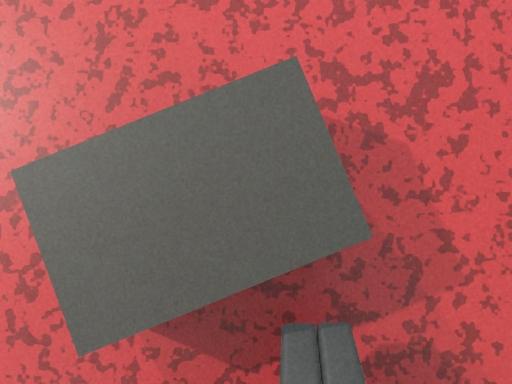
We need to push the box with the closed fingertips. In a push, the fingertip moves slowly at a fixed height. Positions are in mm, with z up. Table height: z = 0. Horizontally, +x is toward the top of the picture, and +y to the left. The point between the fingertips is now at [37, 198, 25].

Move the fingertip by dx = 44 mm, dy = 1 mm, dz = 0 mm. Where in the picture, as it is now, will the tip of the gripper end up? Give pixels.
[307, 156]

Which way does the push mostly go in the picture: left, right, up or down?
up

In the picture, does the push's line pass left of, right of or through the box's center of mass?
Right of it

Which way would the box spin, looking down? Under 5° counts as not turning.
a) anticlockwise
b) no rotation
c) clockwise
a
